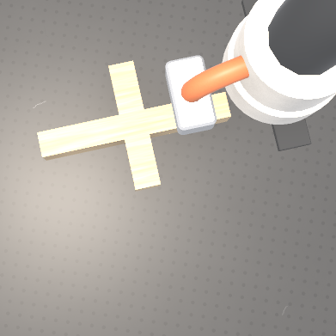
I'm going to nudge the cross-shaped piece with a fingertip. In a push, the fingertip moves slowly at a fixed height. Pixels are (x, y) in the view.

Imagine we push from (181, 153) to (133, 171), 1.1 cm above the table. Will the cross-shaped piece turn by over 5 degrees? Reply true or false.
true
